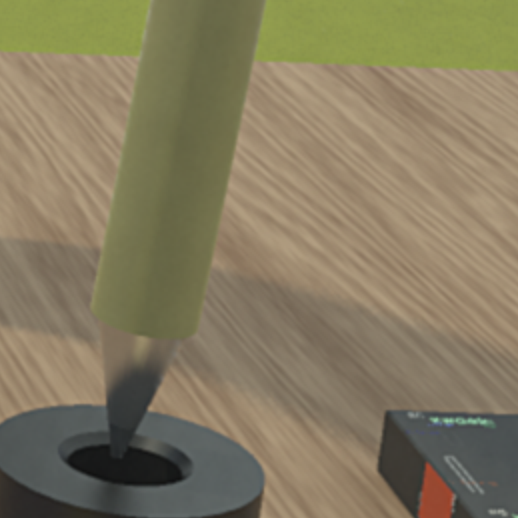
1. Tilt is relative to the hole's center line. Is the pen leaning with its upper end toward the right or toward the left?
Its upper end is leaning toward the right.

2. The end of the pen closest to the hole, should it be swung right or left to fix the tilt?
It should be swung right.

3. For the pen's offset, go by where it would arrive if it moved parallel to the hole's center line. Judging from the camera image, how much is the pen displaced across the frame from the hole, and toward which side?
0.9 mm toward the left
